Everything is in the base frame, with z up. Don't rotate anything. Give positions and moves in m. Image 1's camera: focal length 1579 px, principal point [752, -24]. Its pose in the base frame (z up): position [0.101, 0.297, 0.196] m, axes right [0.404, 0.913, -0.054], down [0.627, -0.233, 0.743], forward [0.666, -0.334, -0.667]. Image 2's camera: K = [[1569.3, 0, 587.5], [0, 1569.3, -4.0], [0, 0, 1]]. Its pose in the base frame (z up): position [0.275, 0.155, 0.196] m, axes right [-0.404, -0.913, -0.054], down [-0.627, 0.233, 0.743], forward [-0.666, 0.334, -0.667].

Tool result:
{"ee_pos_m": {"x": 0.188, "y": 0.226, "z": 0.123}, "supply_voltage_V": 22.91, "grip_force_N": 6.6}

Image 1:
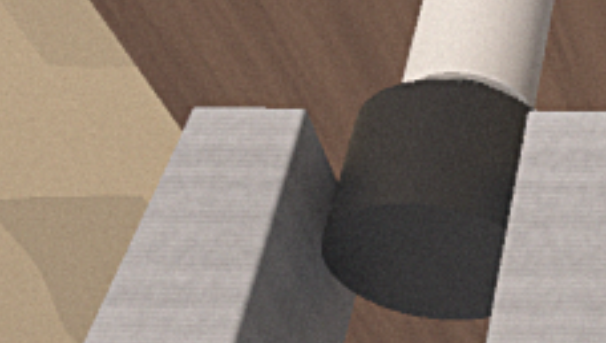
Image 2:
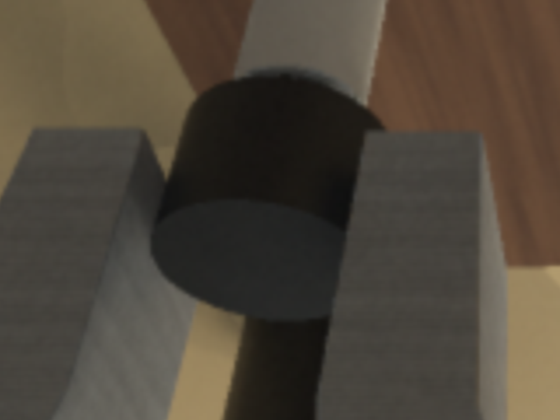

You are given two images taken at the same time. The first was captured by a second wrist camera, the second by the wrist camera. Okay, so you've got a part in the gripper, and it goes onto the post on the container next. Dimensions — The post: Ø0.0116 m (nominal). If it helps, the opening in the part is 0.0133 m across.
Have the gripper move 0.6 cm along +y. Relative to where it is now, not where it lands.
{"x": 0.000, "y": 0.006, "z": 0.000}
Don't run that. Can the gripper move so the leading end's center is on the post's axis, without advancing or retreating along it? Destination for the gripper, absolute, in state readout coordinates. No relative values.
{"x": 0.188, "y": 0.226, "z": 0.123}
